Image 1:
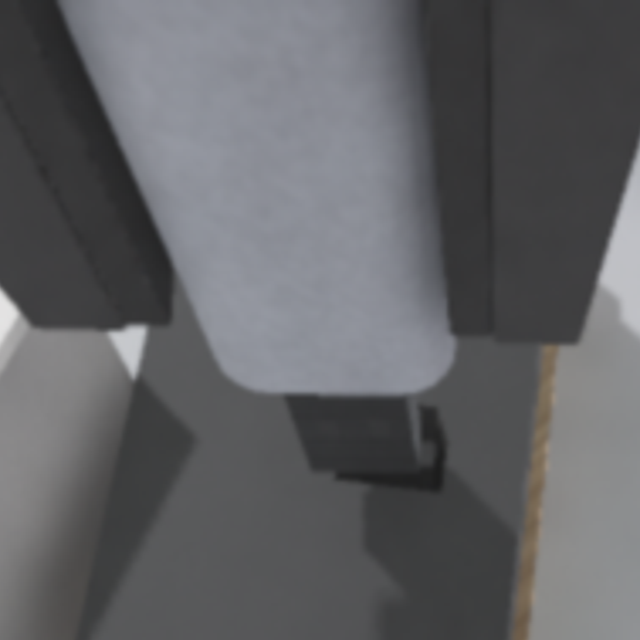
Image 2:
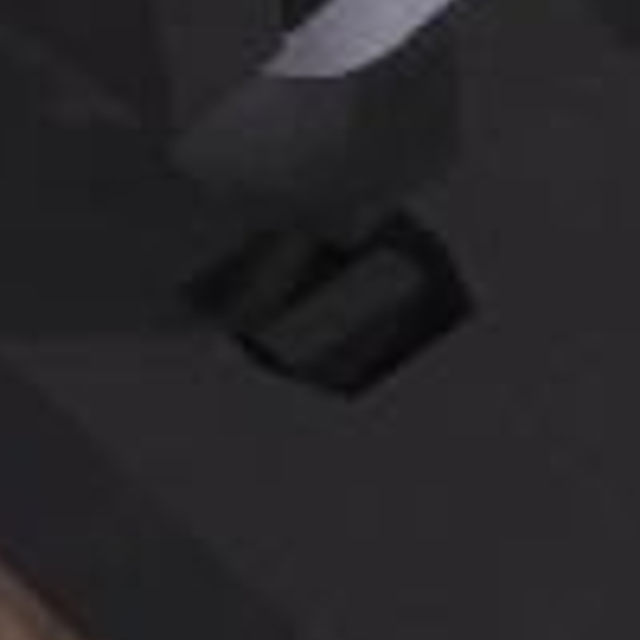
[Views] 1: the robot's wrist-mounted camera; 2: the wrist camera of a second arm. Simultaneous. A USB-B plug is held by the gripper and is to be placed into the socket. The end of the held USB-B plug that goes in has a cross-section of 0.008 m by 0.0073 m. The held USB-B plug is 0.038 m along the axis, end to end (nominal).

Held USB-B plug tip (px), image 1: (366, 432)
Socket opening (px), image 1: (394, 443)
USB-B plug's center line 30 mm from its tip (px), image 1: (266, 31)
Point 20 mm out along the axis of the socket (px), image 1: (358, 247)
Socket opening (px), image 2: (339, 292)
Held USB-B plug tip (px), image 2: (325, 155)
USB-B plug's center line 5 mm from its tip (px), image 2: (326, 55)
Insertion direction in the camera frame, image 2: [0.04, 0.54, 0.84]
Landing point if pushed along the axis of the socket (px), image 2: (326, 238)
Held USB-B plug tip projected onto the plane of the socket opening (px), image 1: (374, 465)

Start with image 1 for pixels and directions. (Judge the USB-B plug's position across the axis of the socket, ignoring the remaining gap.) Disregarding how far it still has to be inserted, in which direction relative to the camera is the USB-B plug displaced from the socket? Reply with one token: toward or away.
toward

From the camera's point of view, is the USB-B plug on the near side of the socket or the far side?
The near side.

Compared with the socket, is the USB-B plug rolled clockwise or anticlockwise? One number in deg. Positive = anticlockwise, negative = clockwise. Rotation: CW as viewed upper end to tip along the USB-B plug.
+7

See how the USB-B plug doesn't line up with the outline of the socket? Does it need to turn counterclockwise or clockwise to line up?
clockwise

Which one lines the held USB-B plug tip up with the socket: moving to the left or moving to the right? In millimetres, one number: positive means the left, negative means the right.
-1.9

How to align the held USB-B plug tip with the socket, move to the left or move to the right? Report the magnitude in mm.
Right, 1.9 mm

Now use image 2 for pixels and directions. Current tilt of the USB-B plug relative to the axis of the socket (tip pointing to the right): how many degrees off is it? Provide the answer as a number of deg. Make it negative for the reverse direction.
-1
